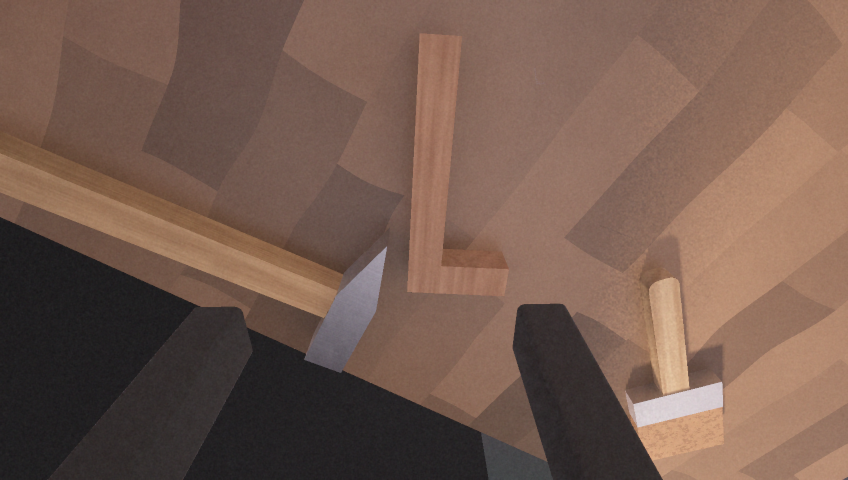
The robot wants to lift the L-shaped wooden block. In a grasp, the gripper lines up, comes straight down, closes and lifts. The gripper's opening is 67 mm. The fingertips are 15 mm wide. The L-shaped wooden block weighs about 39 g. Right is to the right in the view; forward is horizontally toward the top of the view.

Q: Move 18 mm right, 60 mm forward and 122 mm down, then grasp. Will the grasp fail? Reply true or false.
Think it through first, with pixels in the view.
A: Open fingertips: (365, 56) and (508, 56)
Their height above the table: 8 mm
Way in: clear.
The fingers overlap it by 13 mm from their tips.
Width at the pads: 18 mm
Once gripped, the pads press on it head-on.
Weight: about 39 g
Center of mass: (440, 200), 71 mm horizontally from the middle of where it's gripped
The pads can hold that.
Answer: false

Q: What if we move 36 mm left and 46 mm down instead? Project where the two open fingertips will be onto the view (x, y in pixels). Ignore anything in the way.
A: (197, 246) and (384, 244)

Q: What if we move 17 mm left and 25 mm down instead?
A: (226, 277) and (442, 275)

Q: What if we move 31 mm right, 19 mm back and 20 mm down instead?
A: (381, 335) and (588, 333)

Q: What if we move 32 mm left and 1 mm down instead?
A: (125, 326) and (387, 323)
